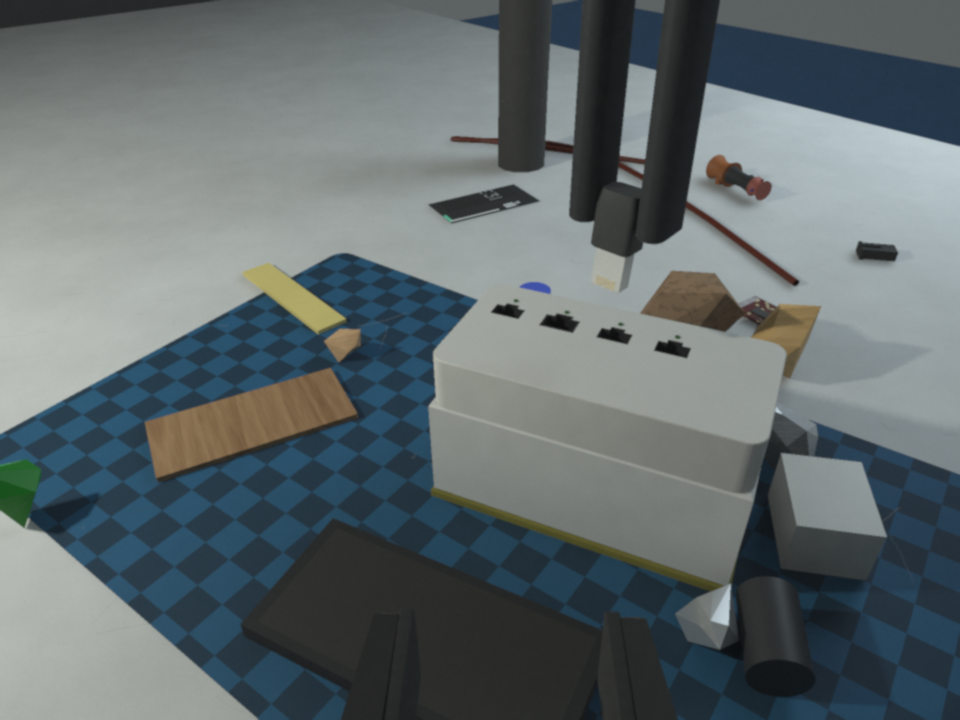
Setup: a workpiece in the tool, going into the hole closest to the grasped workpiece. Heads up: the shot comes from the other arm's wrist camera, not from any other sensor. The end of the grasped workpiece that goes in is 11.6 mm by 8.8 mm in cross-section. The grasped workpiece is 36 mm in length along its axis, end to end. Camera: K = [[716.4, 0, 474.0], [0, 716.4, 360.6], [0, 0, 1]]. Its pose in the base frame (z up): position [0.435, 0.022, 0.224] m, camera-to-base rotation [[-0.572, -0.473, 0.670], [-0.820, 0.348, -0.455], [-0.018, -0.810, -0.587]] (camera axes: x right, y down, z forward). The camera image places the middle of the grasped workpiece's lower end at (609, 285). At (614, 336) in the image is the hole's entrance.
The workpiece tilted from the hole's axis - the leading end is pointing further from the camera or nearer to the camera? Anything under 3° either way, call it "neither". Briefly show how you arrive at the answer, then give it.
If it were straight, the workpiece would be seen about 60° from end-on
It's seen about 64° from end-on
Its tail end leans 64 - 60 = 4° further from the camera, so its leading end points nearer to the camera
Final answer: nearer
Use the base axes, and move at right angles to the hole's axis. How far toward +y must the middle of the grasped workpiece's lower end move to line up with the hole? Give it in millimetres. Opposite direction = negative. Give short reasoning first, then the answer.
Move to the right ≈ 4.0 mm, along [-0.73, -0.68, 0.00]
Move further from the camera ≈ 1.8 mm, along [0.68, -0.73, 0.00]
y: 4.0 × -0.68 + 1.8 × -0.73 = -4.0 mm
Final answer: -4.0
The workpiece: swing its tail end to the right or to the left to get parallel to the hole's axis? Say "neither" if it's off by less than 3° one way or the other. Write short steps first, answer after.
Leading end at (609, 285)
30 mm back along its center line: (623, 206)
If it were straight, that would be at (617, 207)
The difference has a component of 6.1 px to the right
At about 3.03 px/mm, that's 6.1 / 3.03 = 2.0 mm
Its tail end leans asin(2.0 / 30) = 4° that way, so its leading end points to the left
Final answer: left
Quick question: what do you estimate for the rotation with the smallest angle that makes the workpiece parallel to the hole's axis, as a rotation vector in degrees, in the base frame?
[-5, 1, 0]
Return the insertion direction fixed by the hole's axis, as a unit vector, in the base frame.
[0.00, 0.00, -1.00]
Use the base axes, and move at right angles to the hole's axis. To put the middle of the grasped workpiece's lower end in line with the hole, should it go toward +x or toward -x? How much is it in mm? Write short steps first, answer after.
Move to the right ≈ 4.0 mm, along [-0.73, -0.68, 0.00]
Move further from the camera ≈ 1.8 mm, along [0.68, -0.73, 0.00]
x: 4.0 × -0.73 + 1.8 × 0.68 = -1.7 mm
Final answer: -x, 1.7 mm
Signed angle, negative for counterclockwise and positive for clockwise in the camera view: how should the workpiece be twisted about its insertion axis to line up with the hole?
-15°
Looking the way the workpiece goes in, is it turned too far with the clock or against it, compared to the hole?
With it
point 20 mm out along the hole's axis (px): (619, 290)
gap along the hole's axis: 22.6 mm
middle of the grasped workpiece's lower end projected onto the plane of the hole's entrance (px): (603, 337)
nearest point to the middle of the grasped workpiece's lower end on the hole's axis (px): (620, 283)
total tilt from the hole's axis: 5°
